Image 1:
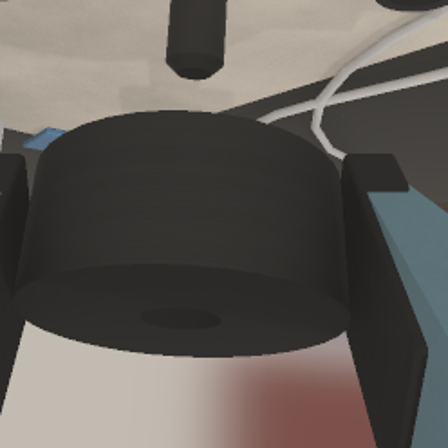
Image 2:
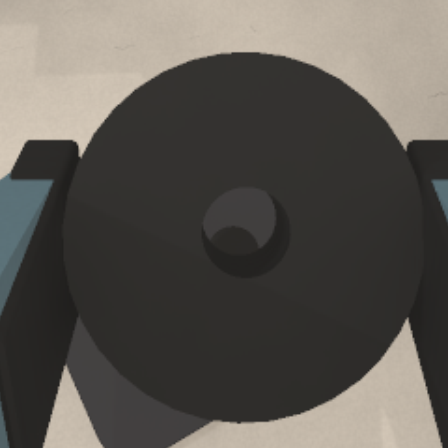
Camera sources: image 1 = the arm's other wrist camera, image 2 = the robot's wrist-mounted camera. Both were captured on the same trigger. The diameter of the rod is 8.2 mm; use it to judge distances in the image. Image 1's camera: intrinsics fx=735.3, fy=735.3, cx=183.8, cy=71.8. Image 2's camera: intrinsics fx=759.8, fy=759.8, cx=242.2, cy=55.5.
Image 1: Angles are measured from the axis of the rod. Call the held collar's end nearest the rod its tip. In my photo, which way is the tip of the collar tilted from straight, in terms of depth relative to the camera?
Away from the camera
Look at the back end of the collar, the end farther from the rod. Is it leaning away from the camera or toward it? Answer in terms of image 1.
Toward it
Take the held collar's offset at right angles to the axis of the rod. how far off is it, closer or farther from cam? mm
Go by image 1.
farther, 3.2 mm
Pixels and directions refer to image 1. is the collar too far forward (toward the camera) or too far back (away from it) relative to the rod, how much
too far back, 3.2 mm
